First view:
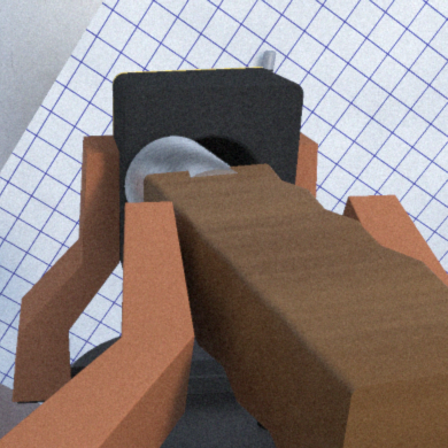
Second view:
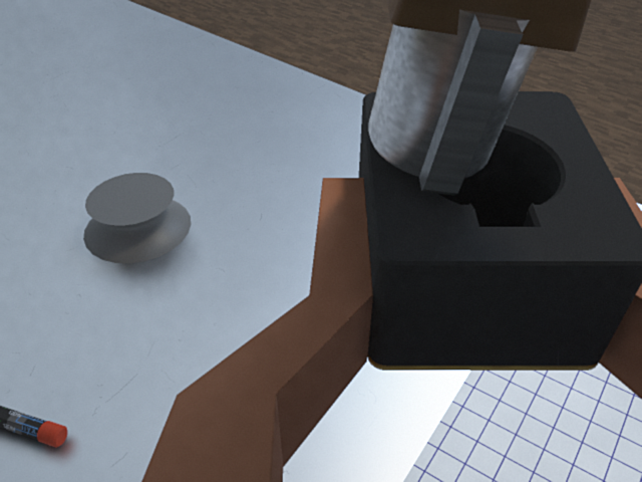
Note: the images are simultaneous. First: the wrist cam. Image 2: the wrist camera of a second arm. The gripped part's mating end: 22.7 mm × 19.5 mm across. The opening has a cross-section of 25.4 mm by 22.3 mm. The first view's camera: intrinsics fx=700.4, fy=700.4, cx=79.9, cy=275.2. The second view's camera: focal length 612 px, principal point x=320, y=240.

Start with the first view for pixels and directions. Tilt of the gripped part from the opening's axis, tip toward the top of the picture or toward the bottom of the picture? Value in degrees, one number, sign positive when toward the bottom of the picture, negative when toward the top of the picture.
-1

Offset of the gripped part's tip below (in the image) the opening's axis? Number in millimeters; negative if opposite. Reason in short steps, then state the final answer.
Tip at x=168, y=180, opening at x=209, y=189
Gap along the axis ≈ 1.9 mm
Pushed straight in, it lands at x=167, y=178
Its miss has a component of 11.4 px toward the top of the picture
Scale that way ≈ 4.52 px/mm
Offset = 11.4 / 4.52 = 2.5 mm
Answer: -2.5

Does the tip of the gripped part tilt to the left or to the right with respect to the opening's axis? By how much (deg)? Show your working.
Tip at x=168, y=180
50 mm back along its center line: x=272, y=280
If it were straight, that would be at x=223, y=276
The difference has a component of 50.8 px to the right
At about 6.74 px/mm, that's 50.8 / 6.74 = 7.5 mm
Its tail end leans asin(7.5 / 50) = 9° that way, so its tip points to the left
Answer: Left, 9°

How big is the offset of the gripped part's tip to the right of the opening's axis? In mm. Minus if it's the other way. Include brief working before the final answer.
Tip at x=168, y=180, opening at x=209, y=189
Gap along the axis ≈ 1.9 mm
Pushed straight in, it lands at x=167, y=178
Its miss has a component of 43.6 px to the left
Scale that way ≈ 4.62 px/mm
Offset = 43.6 / 4.62 = 9.4 mm
Answer: -9.4

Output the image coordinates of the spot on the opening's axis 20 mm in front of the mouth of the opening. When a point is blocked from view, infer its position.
x=232, y=219

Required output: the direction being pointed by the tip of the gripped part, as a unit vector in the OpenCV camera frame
[-0.20, -0.41, 0.89]

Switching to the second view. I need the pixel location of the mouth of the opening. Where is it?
x=488, y=162

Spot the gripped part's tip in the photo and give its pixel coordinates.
x=427, y=142

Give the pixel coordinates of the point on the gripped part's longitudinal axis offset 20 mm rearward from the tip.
x=468, y=22

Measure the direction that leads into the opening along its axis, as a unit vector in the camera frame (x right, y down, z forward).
[0.00, 0.72, 0.70]

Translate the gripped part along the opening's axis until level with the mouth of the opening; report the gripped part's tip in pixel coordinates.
x=426, y=152

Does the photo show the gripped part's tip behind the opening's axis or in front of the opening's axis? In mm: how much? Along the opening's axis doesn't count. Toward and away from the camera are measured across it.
Behind, 0.3 mm

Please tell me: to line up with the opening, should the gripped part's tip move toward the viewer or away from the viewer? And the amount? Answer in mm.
Toward, 0.3 mm
